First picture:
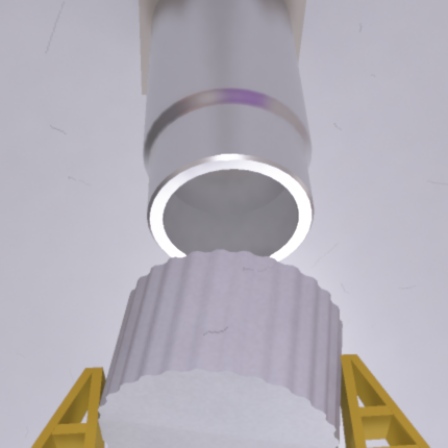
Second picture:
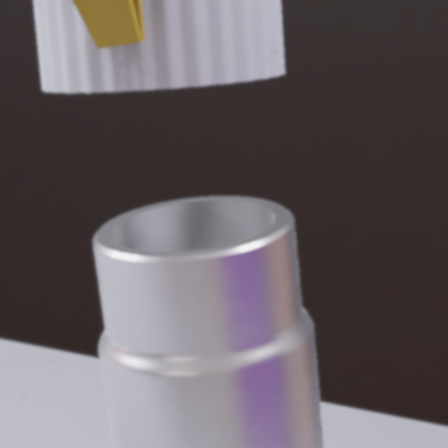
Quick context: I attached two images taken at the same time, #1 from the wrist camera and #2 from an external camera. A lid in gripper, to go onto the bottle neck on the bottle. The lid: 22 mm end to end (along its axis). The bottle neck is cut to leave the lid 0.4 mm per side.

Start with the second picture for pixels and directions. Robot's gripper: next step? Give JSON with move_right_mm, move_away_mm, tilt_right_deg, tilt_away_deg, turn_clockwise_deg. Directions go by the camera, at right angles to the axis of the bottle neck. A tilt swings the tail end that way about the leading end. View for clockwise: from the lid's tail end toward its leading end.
{"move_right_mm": 1.8, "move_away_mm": -0.8, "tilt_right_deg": -2, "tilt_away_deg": -9, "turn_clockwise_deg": 0}
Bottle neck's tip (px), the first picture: (231, 220)
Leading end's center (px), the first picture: (234, 322)
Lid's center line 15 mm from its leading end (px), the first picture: (223, 400)
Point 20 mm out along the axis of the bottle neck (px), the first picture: (235, 304)
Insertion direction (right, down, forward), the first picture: [-0.08, -0.69, 0.72]
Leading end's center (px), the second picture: (163, 81)
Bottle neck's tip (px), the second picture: (193, 225)
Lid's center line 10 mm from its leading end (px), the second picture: (158, 11)
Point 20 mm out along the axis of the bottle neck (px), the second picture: (178, 96)
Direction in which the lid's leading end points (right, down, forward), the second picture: [0.07, 0.96, 0.28]
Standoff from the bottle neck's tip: 22.4 mm
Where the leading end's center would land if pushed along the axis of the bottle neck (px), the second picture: (181, 224)
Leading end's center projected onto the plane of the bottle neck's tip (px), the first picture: (230, 227)
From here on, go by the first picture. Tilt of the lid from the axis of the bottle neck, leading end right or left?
Right
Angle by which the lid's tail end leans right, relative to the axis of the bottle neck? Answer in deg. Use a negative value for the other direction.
-9
